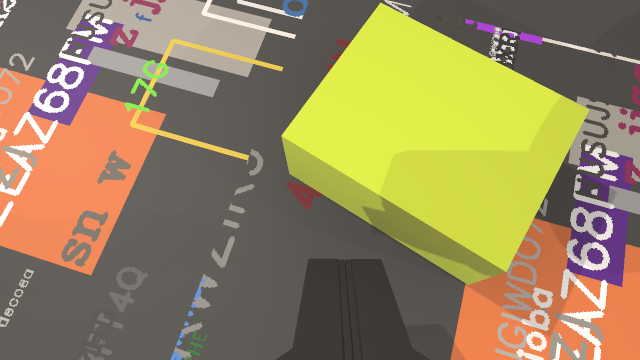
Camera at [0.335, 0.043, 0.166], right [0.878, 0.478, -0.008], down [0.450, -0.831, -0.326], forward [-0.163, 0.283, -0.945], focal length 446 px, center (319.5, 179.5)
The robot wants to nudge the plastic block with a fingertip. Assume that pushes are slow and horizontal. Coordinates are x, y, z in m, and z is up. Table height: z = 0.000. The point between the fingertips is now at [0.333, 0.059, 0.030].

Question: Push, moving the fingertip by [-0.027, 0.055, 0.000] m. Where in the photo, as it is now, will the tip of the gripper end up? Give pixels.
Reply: [349, 99]

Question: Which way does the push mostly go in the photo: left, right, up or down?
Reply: up

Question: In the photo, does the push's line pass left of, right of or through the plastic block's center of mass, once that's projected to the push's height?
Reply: Left of it

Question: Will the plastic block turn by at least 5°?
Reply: Yes

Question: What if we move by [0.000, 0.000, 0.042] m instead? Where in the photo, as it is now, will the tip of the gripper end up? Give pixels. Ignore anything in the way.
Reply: [353, 260]

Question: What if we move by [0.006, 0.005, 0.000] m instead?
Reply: [367, 277]
